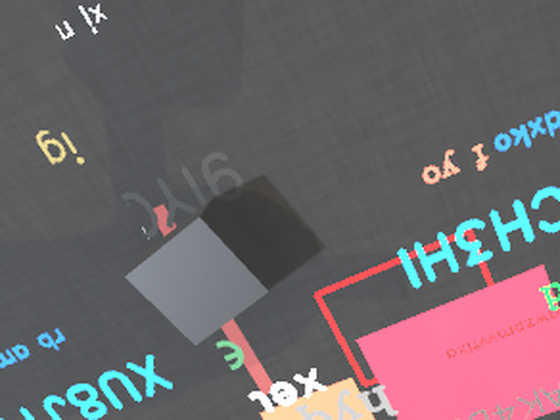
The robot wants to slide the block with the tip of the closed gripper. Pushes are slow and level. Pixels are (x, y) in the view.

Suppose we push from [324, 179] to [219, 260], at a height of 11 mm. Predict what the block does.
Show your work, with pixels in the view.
In the view, it goes mostly left.
The center of mass is at [204, 271].
The push's line passes through the center of mass.
Pushing left, through the center of mass, slides it with almost no turn.
Answer: It slides along with almost no turn.
